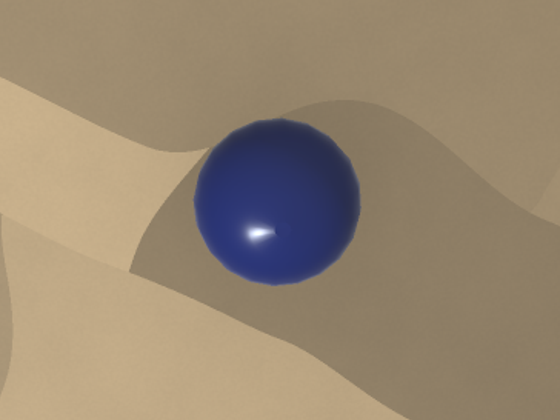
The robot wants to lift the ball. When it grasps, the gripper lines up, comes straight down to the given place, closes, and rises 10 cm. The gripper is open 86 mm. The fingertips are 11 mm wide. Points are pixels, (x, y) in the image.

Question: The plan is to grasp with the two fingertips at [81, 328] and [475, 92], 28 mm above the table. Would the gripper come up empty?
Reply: Yes.
